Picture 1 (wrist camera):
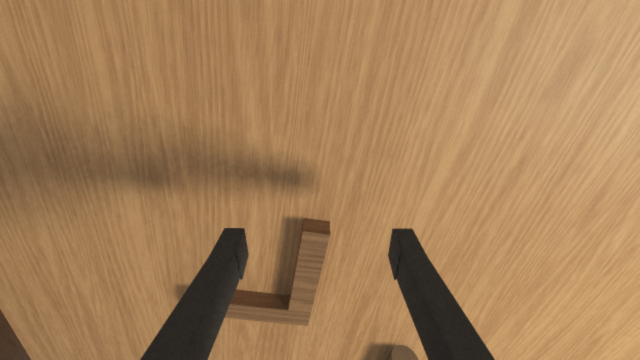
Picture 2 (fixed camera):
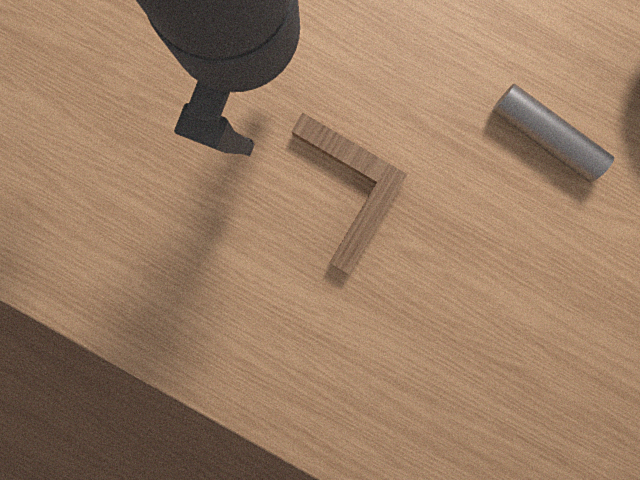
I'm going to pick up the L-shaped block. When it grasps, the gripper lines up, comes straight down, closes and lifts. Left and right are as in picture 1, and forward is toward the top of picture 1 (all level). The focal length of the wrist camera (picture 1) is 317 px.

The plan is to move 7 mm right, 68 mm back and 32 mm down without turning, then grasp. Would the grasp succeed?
No.

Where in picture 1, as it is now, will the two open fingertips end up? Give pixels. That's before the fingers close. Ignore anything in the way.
[278, 283] and [379, 284]
